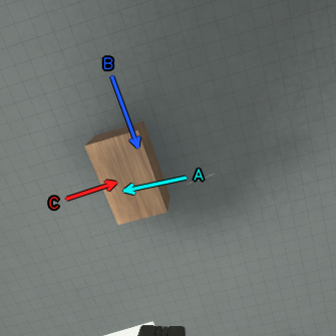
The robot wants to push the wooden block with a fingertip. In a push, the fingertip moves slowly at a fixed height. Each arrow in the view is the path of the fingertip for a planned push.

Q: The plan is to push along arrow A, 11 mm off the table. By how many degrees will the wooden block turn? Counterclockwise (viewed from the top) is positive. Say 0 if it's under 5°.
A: -45
